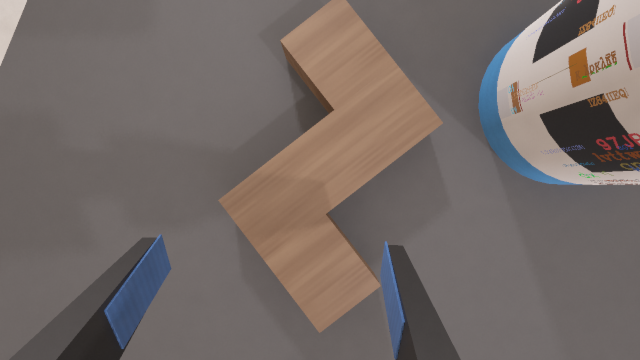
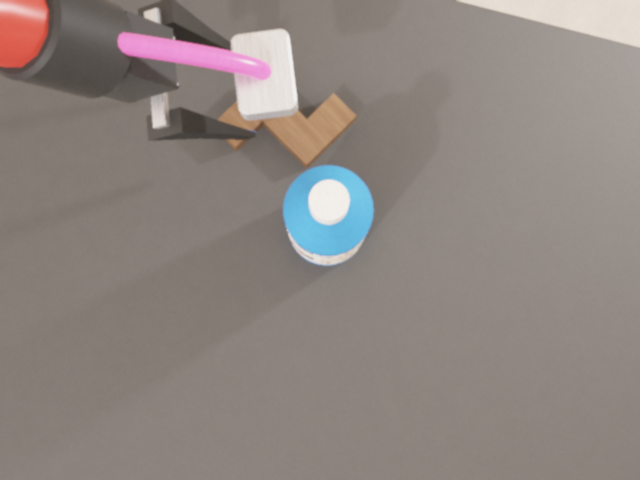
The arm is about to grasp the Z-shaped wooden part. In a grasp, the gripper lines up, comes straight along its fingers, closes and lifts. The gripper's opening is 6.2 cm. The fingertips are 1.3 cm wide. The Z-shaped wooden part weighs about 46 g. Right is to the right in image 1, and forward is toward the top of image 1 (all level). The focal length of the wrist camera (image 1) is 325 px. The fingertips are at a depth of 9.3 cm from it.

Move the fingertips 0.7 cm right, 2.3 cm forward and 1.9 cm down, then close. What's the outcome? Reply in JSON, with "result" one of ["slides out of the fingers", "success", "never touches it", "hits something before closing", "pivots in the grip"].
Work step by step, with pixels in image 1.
Open fingertips: (215, 174) and (394, 179)
Their height above the table: 2.6 cm
Way in: clear.
Between the pads: nothing. They close 0.6 cm short of it.
Answer: {"result": "never touches it"}

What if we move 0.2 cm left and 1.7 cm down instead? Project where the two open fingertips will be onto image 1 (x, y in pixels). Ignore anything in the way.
(184, 241) and (366, 247)

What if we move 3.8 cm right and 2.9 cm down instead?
(305, 236) and (471, 241)

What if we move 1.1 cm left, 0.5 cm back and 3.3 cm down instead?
(180, 247) and (339, 252)

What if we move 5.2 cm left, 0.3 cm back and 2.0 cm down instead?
(51, 249) and (224, 254)

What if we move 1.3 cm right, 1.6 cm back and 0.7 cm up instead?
(202, 316) and (436, 325)

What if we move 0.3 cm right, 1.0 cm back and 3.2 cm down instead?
(215, 260) and (375, 265)
